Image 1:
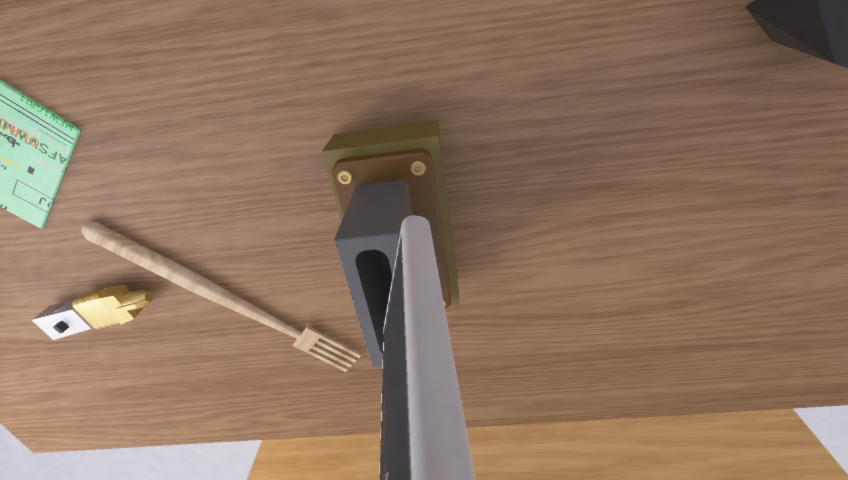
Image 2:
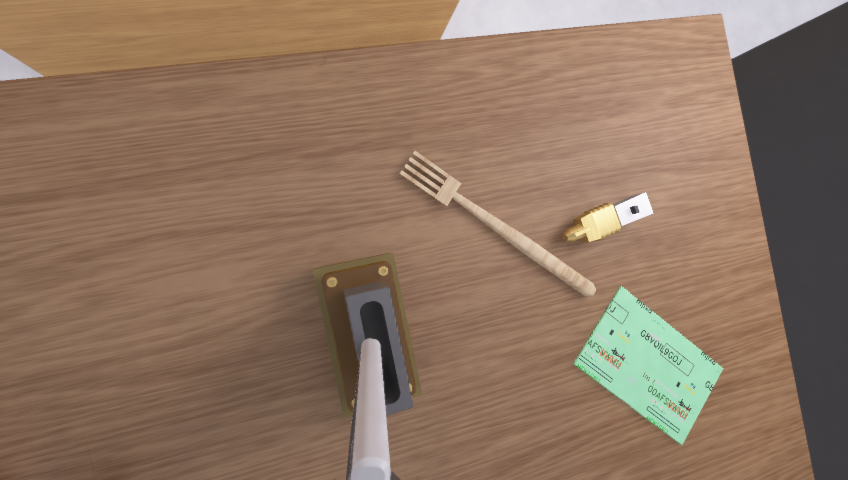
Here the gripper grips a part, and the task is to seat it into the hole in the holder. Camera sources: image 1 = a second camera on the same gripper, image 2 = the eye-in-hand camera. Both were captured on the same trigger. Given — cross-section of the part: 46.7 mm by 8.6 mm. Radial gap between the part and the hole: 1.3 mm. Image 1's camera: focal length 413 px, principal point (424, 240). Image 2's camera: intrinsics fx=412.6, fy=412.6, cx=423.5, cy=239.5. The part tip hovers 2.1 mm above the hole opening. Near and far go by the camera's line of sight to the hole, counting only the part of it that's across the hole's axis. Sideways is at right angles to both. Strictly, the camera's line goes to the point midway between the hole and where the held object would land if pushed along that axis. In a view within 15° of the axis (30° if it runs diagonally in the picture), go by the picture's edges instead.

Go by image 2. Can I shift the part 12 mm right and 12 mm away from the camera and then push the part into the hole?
No. That move goes the wrong way. Swing the part's back end 6° right and 2° toward the camera, pivoting on its tip. Roll it 19° counterclockwise, as seen from its back end. Move the part 12 mm right and 12 mm toward the camera. Then guide it straight in.
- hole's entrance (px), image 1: (383, 308)
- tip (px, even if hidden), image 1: (405, 278)
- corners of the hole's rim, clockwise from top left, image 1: (352, 251), (386, 248), (410, 355), (381, 357)
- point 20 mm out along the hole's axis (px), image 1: (376, 351)
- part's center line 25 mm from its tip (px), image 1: (407, 328)
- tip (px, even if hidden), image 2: (365, 388)
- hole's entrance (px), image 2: (380, 352)
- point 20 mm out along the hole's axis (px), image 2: (385, 363)
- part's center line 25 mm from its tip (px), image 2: (364, 412)
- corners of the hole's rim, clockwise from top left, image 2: (358, 304), (381, 299), (402, 400), (379, 407)
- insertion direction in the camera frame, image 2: [-0.22, 0.04, 0.98]
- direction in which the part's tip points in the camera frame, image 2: [-0.13, -0.03, 0.99]
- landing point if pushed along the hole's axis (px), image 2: (365, 386)
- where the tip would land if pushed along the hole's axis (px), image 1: (405, 274)

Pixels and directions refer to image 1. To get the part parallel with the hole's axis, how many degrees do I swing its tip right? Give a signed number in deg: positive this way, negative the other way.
5
